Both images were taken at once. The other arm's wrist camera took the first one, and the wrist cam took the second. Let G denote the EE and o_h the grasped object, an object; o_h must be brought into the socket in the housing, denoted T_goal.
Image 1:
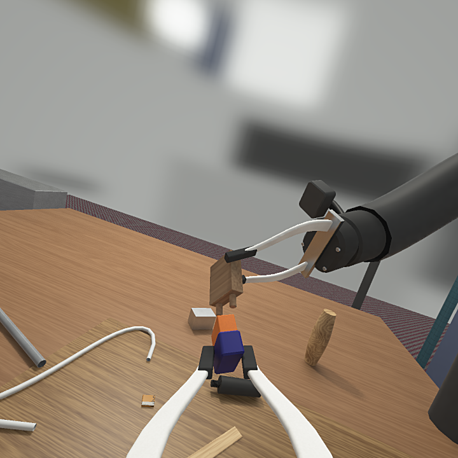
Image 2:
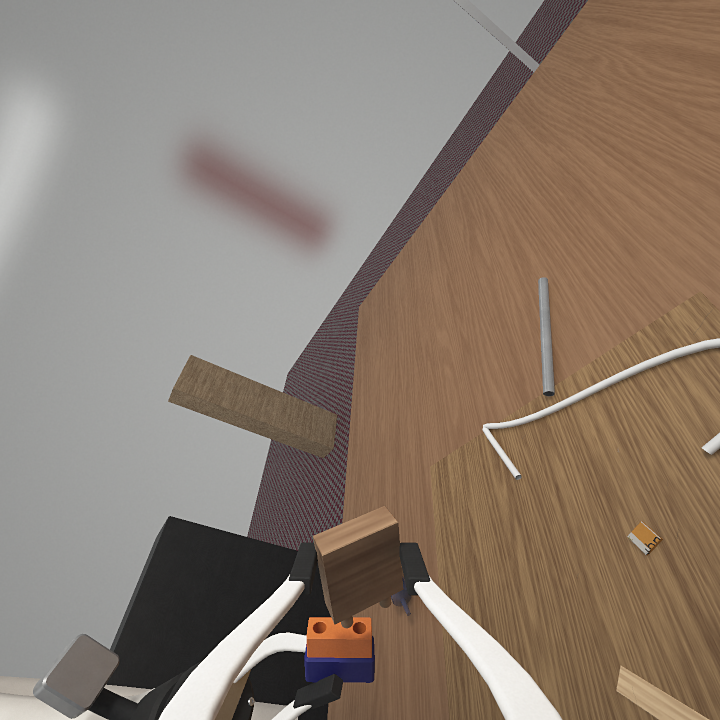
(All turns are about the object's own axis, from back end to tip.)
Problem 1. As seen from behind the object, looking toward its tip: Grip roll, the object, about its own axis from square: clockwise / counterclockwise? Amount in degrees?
counterclockwise, 25°
